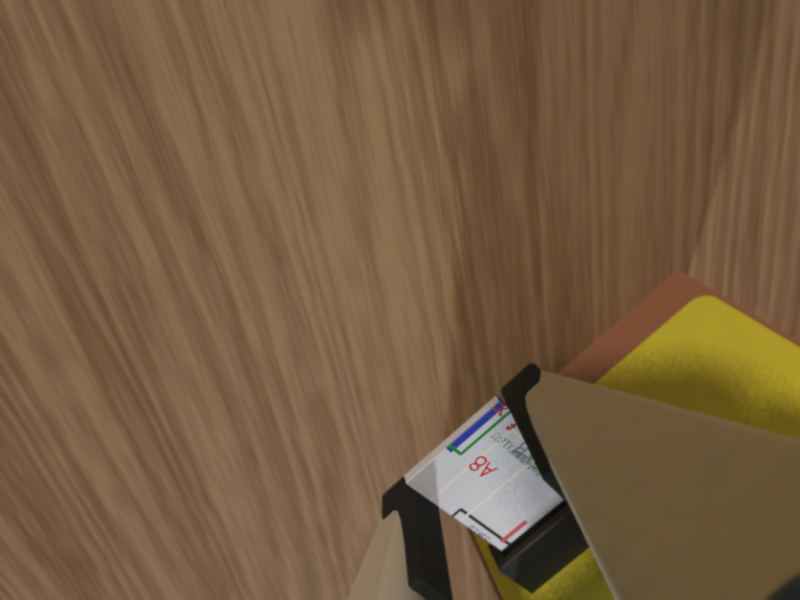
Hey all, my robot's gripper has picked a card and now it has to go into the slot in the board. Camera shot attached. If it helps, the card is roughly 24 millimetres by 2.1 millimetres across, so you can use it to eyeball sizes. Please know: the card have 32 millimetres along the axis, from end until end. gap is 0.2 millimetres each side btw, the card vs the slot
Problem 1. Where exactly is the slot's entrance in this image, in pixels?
(540, 517)

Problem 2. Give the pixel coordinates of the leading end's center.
(542, 512)

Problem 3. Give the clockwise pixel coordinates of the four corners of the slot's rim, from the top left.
(498, 546), (579, 479), (585, 486), (502, 555)

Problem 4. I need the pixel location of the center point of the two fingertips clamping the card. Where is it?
(467, 443)

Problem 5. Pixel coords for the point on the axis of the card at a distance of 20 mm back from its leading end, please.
(487, 468)

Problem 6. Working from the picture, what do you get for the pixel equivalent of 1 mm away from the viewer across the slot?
3.7

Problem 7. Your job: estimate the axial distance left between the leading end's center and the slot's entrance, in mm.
6

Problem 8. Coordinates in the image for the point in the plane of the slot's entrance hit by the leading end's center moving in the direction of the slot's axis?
(557, 525)

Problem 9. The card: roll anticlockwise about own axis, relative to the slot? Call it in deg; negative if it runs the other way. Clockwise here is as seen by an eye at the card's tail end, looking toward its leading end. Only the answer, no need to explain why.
-1

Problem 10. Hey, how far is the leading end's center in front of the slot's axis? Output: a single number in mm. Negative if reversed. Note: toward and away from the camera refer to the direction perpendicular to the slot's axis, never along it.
5

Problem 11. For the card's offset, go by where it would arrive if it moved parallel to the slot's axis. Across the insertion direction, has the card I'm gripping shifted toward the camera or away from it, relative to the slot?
It has shifted toward the camera.
